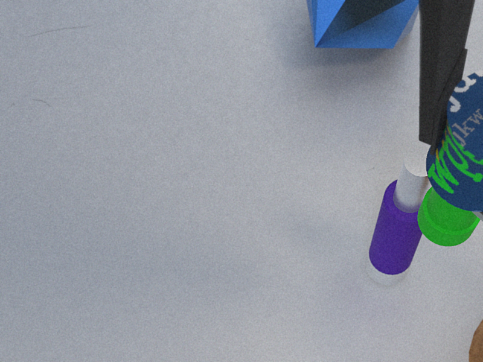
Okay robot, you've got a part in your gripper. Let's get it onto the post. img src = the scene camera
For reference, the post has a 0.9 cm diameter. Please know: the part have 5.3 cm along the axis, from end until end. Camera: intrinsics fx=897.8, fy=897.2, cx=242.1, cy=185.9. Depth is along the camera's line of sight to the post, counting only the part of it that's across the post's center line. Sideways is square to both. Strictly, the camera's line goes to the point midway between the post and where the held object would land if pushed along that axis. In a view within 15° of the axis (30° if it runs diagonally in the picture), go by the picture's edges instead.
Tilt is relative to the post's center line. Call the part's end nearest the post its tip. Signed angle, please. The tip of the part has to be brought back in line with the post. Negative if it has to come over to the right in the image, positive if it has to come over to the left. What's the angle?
-2°
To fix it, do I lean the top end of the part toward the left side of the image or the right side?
Left side
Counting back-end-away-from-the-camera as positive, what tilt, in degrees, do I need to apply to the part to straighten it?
4 degrees
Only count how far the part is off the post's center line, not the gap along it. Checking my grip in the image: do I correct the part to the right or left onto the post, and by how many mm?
Left, 10.6 mm
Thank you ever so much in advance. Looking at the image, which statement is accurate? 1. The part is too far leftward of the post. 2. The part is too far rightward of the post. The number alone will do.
2
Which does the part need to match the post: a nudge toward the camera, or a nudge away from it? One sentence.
It needs a nudge away from the camera.
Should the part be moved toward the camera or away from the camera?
away from the camera
